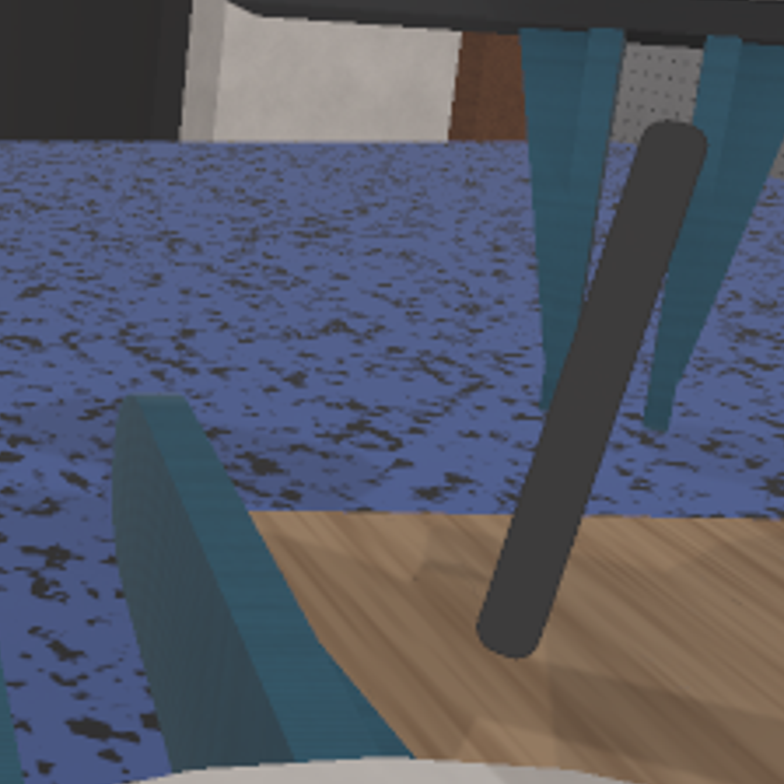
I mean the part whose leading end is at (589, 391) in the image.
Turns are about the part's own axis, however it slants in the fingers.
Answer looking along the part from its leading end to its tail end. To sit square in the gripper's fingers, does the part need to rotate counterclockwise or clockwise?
counterclockwise
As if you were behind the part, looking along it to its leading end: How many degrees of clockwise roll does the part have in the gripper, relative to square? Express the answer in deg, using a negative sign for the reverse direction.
-8
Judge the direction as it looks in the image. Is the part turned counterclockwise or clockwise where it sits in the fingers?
clockwise
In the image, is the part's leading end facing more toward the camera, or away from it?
toward
